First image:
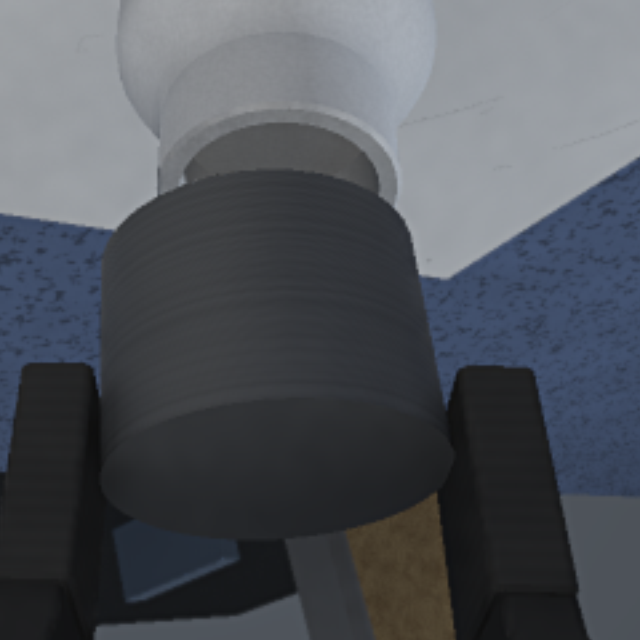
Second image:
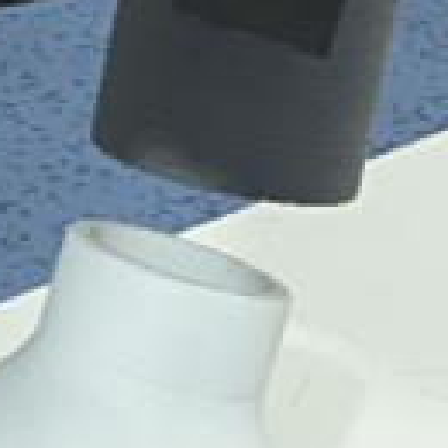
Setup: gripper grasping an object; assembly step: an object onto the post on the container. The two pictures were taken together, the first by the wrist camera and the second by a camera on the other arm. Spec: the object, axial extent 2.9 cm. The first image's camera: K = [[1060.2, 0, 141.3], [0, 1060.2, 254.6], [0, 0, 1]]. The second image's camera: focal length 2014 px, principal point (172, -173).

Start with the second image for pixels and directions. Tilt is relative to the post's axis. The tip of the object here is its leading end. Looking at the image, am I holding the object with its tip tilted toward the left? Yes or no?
No

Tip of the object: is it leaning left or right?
Right.

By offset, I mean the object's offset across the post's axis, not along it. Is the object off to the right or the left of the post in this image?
The right

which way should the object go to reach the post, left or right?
left

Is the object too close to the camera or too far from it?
Too far

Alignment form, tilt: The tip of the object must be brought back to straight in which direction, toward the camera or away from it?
The tip must be brought back 4° toward the camera.
